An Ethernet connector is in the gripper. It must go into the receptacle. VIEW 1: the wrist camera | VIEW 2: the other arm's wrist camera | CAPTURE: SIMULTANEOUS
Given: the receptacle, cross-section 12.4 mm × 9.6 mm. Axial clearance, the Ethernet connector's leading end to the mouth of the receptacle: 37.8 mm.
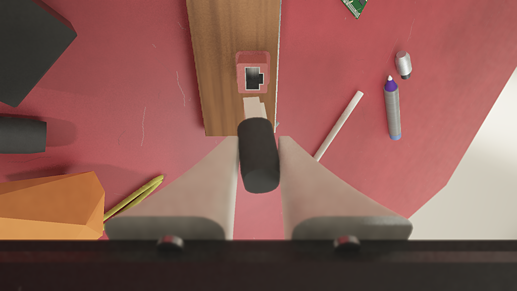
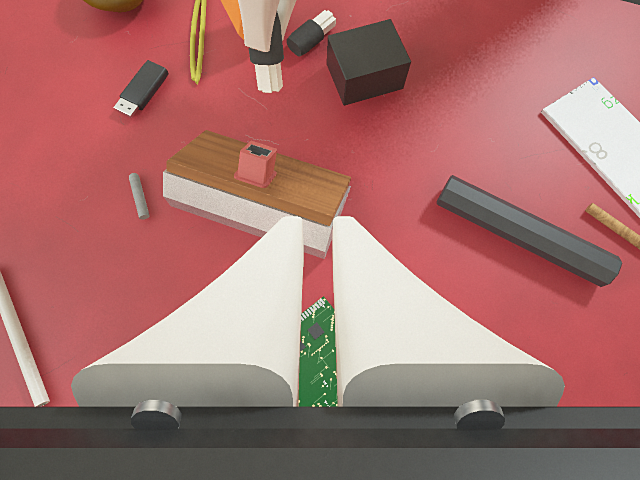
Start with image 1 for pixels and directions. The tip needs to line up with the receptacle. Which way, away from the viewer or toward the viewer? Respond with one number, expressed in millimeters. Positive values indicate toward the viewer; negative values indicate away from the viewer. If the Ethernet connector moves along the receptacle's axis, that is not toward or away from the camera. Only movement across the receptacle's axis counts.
-1.6
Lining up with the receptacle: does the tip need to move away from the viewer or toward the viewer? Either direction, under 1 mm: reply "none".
away
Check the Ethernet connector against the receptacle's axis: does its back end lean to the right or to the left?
right
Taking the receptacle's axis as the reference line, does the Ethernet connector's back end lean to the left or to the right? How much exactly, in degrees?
7° right
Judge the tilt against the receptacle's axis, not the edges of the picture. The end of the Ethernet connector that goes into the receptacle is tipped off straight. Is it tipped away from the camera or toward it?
toward
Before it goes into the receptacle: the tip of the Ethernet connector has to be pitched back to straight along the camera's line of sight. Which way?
Away from the lens
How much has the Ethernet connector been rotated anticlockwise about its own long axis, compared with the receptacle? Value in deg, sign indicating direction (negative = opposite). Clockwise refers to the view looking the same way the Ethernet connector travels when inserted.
0
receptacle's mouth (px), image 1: (252, 78)
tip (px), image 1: (251, 107)
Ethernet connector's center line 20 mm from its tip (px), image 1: (256, 141)
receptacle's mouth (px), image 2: (259, 150)
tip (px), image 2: (270, 88)
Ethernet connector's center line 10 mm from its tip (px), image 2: (268, 70)
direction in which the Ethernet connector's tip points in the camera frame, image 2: [0.05, 0.76, 0.65]
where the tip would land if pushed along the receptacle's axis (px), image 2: (261, 151)
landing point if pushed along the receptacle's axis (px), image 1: (252, 76)
